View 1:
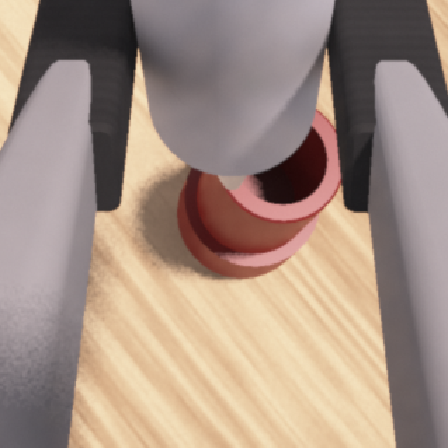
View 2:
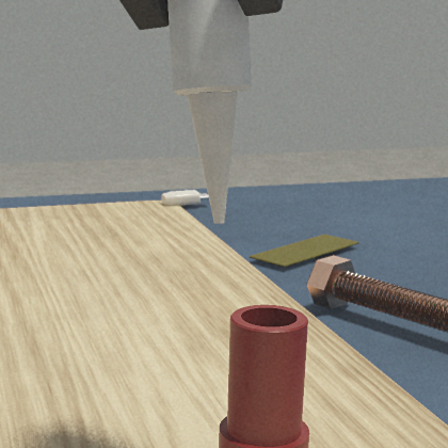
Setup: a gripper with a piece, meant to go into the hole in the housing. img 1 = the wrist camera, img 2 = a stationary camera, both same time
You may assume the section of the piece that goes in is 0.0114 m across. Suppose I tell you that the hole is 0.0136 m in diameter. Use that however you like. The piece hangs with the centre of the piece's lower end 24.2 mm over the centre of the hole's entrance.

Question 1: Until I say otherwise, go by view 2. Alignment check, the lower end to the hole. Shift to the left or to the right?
right

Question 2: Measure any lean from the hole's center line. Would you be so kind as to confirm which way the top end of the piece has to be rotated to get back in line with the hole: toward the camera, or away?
Toward

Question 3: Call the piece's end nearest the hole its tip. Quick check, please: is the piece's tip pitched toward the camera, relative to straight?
Yes

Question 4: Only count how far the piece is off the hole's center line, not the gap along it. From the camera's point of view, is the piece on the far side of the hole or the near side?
The near side

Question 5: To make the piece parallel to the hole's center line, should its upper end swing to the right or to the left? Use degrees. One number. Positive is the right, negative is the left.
5

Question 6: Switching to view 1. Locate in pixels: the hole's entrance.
[281, 158]

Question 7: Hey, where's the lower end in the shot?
[232, 181]

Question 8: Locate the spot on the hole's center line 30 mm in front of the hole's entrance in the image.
[319, 106]

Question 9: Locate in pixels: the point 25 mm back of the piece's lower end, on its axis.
[232, 112]

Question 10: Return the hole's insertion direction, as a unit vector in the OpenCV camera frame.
[-0.11, 0.30, 0.95]

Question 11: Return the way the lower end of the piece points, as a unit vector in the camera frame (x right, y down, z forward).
[0.02, 0.39, 0.92]

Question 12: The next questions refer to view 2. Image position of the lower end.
[219, 223]

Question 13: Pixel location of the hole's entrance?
[269, 317]

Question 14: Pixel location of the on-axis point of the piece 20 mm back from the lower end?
[214, 134]

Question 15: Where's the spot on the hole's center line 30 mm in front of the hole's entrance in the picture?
[274, 195]

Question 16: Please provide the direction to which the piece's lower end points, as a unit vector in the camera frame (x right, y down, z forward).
[0.07, 0.98, 0.18]

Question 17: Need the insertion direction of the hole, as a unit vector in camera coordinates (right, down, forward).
[0.00, 0.95, 0.32]

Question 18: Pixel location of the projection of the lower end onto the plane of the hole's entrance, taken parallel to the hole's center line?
[217, 321]

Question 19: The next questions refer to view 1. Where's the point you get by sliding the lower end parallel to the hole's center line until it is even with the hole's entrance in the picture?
[211, 215]
